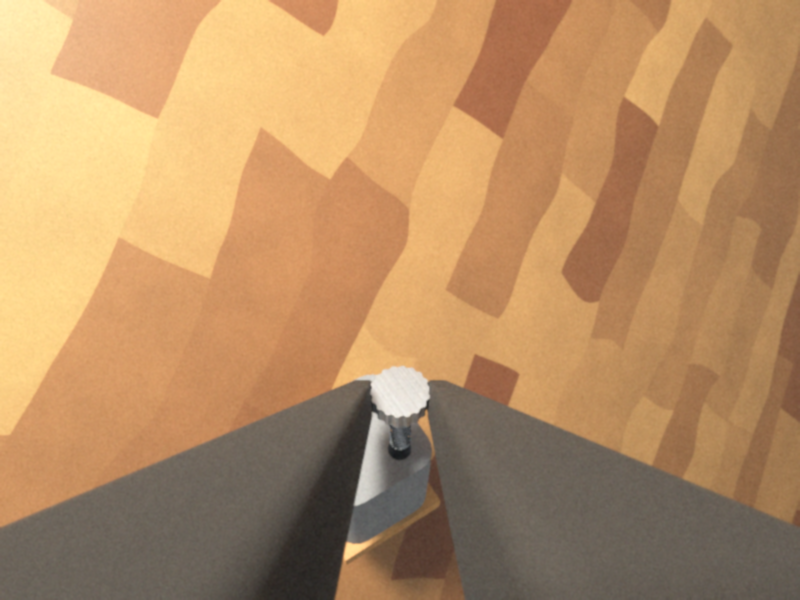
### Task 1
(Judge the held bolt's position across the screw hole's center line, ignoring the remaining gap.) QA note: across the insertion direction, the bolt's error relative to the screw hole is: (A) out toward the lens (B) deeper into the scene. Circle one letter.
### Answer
B
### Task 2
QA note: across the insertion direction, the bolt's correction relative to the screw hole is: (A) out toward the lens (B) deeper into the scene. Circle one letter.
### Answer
A
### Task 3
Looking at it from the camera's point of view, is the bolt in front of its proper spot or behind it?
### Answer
behind
